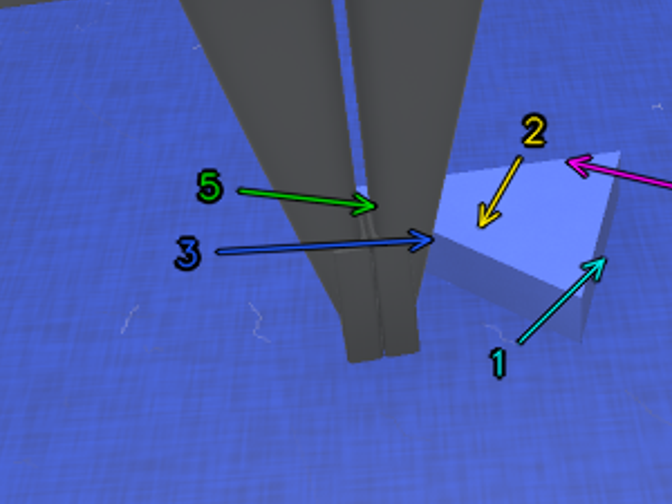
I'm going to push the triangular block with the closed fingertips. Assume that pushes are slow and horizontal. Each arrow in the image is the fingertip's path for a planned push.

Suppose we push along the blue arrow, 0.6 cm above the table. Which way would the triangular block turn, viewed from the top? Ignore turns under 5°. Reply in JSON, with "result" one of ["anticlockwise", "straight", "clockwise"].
{"result": "clockwise"}
